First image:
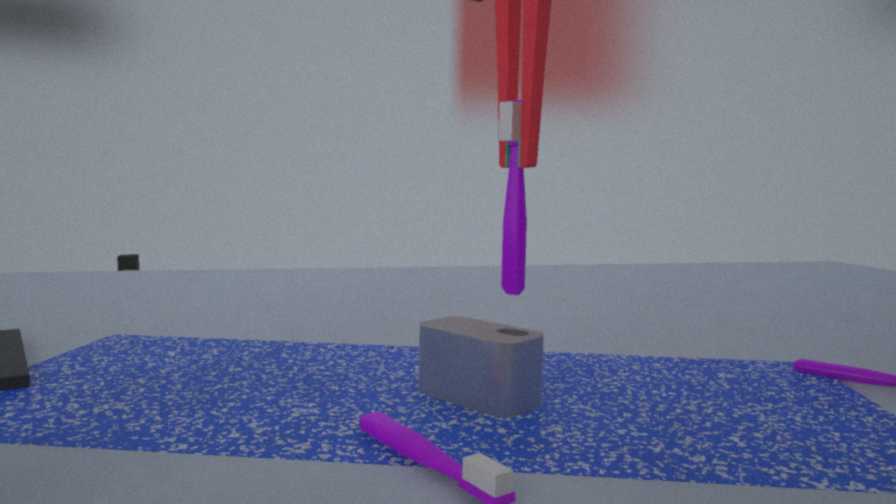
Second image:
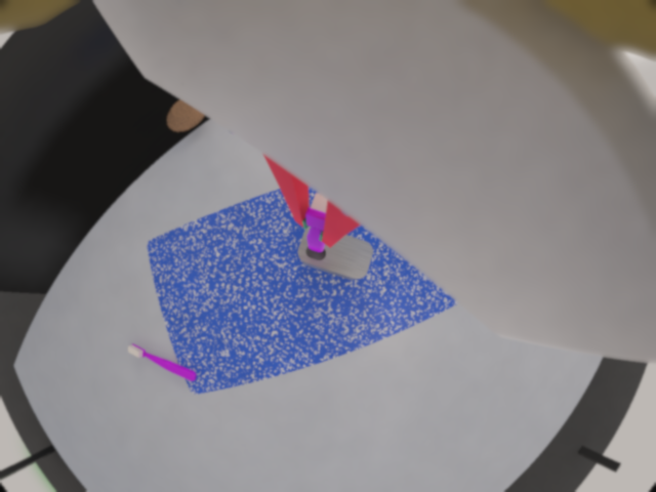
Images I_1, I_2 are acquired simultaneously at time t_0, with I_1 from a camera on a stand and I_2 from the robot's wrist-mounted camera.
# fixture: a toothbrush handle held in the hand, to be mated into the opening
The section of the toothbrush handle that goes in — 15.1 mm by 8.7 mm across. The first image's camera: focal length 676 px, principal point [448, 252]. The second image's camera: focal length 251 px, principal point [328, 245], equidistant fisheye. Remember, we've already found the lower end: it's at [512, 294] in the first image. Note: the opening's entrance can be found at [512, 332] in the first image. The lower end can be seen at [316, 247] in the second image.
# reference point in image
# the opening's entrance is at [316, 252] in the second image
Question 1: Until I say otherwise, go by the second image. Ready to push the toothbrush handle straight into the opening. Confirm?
Yes. It's lined up and straight, so push it straight in.
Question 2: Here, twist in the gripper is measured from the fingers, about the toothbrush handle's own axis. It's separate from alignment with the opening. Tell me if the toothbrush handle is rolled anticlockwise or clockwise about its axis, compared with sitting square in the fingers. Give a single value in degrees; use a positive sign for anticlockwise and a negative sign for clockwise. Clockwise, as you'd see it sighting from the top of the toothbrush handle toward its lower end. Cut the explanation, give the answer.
19
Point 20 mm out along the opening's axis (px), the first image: [513, 298]
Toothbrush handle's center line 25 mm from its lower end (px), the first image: [513, 251]
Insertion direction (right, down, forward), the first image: [-0.02, 0.99, 0.11]
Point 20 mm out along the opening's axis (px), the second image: [316, 249]
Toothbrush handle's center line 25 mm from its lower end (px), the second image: [316, 242]
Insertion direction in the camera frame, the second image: [-0.05, 0.16, 0.99]
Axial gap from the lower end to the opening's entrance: 23 mm
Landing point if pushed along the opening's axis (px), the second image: [315, 250]
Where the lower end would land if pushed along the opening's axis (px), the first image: [511, 332]
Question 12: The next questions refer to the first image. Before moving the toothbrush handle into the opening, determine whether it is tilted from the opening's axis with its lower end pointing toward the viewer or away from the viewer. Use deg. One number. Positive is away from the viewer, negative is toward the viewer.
0
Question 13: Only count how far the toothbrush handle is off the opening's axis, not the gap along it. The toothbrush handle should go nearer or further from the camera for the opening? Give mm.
Further, 2 mm.
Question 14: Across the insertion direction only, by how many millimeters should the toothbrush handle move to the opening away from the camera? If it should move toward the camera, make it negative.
+2 mm
